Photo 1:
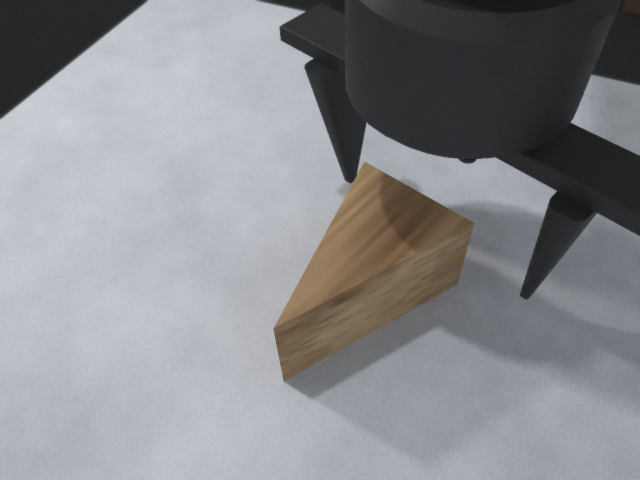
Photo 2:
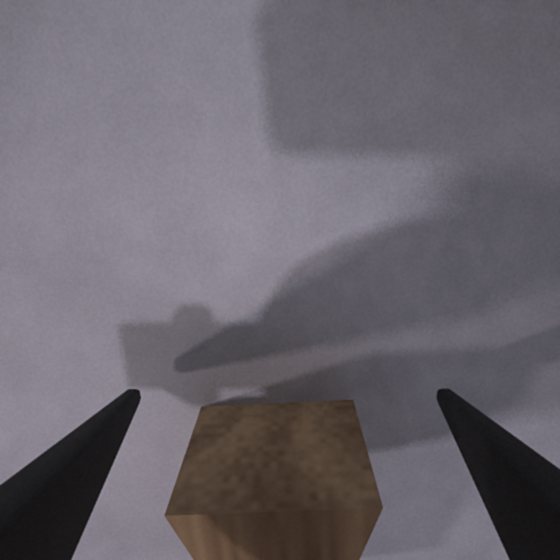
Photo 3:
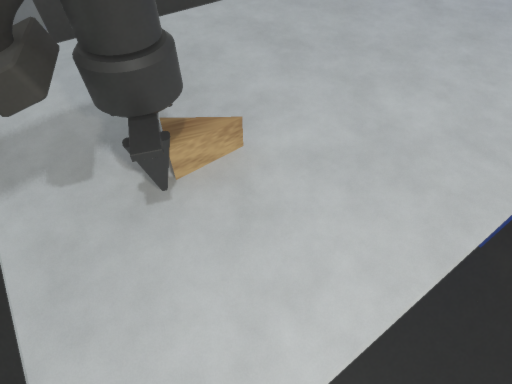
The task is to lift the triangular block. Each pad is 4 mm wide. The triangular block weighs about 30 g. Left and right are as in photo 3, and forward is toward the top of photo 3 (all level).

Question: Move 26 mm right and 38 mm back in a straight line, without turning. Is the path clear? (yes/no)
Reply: no
